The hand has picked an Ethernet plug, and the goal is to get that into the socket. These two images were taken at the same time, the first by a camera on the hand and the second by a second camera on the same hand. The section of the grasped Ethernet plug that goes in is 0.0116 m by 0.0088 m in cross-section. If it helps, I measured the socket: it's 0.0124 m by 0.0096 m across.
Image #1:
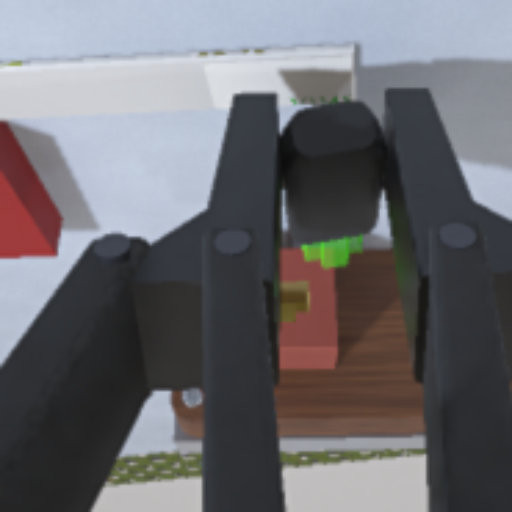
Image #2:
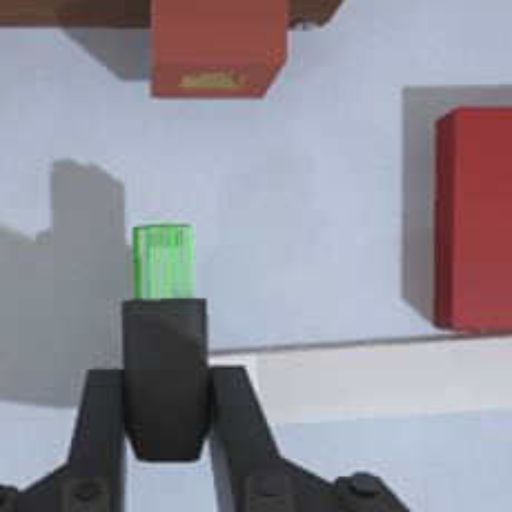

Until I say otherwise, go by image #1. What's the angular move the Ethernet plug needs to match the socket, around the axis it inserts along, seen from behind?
9.3 degrees clockwise
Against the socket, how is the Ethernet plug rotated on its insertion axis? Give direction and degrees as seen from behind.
Anticlockwise 9.3°
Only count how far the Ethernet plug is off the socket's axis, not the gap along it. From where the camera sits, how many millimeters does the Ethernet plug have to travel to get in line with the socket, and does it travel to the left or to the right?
9.7 mm, to the left
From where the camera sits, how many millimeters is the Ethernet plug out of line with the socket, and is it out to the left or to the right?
9.7 mm, to the right
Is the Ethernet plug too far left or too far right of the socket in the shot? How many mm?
Right, 9.7 mm
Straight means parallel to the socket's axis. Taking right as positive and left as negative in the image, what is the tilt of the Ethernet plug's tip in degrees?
2.1°
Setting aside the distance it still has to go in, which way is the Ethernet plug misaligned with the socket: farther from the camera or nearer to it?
Farther
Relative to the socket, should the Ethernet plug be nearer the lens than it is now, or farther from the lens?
Nearer
